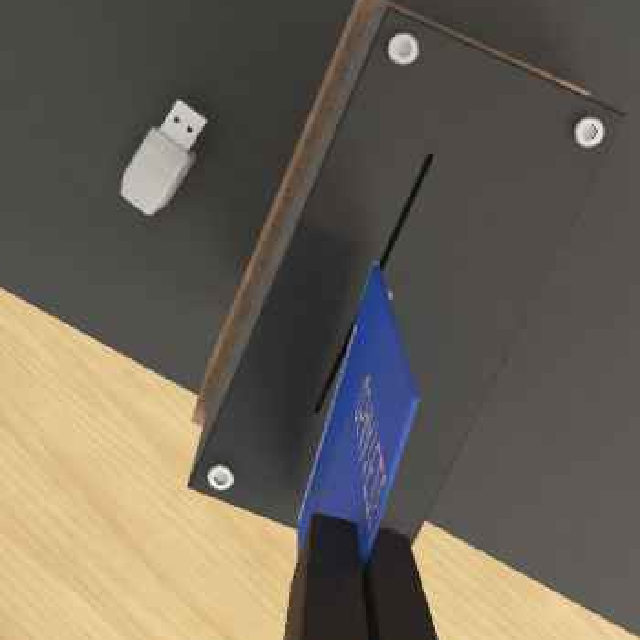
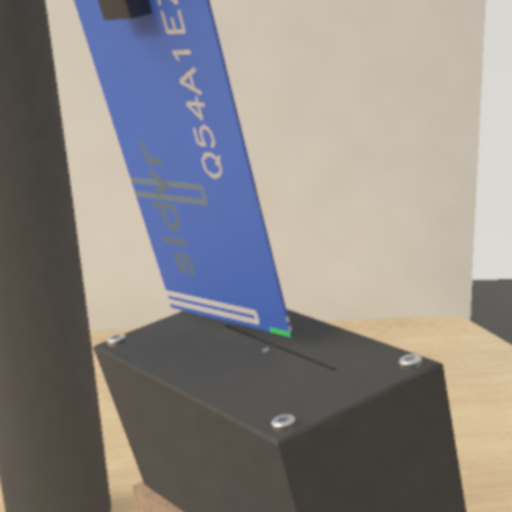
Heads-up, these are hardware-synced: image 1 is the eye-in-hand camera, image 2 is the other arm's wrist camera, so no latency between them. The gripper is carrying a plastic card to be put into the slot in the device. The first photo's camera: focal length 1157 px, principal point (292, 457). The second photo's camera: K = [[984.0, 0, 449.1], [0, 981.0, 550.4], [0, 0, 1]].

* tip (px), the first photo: (336, 393)
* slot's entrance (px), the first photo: (371, 288)
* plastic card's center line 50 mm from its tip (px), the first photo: (343, 489)
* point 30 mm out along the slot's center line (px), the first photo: (380, 326)
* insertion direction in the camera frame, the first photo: [0.01, -0.35, 0.94]
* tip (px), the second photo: (228, 321)
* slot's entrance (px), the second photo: (276, 346)
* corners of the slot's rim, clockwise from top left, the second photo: (225, 327), (229, 325), (335, 368), (331, 369)
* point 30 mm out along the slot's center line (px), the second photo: (247, 233)
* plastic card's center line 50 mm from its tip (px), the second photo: (174, 130)
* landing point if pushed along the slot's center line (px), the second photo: (231, 332)
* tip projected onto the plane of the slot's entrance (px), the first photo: (335, 388)

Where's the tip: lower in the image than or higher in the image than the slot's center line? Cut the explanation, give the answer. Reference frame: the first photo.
lower

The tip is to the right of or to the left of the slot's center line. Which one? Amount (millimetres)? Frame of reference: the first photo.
left, 6.5 mm

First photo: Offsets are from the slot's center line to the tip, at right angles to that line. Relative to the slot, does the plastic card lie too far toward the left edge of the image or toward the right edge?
It lies too far toward the left edge.

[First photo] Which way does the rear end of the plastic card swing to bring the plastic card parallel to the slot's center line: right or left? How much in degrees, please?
right, 0.1 deg

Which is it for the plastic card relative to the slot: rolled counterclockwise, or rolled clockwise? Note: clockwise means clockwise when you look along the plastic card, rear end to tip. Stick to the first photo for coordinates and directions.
counterclockwise

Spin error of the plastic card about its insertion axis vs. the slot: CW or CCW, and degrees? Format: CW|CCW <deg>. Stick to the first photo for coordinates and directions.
CCW 7.7

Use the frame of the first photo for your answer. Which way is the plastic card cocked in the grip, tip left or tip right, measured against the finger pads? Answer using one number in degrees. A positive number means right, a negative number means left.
0.1
